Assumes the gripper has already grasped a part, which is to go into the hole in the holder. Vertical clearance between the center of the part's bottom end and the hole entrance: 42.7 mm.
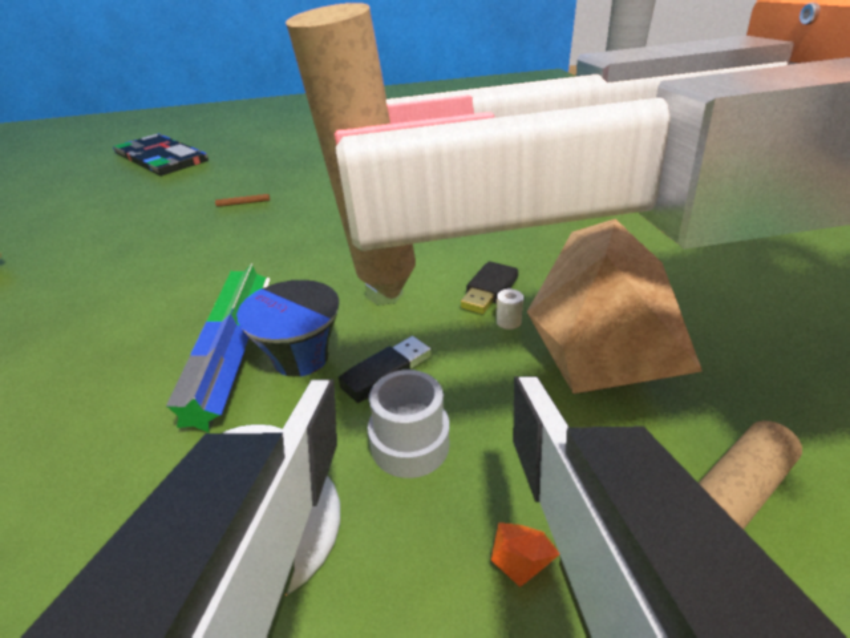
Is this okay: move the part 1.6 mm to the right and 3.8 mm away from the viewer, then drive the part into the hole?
No. Swing the part's tail end 6 degrees to the right and 4 degrees away from the viewer, pivoting on its tip. Then make that move, and guide it straight in.
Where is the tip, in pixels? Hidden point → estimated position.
[392, 294]
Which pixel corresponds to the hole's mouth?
[406, 393]
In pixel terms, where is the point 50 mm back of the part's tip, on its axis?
[350, 113]
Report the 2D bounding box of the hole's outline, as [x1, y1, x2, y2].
[377, 374, 434, 415]
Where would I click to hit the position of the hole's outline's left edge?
[377, 396]
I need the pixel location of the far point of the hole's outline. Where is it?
[404, 374]
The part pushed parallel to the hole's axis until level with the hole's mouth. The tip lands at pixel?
[401, 402]
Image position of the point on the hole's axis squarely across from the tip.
[397, 286]
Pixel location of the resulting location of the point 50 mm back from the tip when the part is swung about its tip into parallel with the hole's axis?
[375, 105]
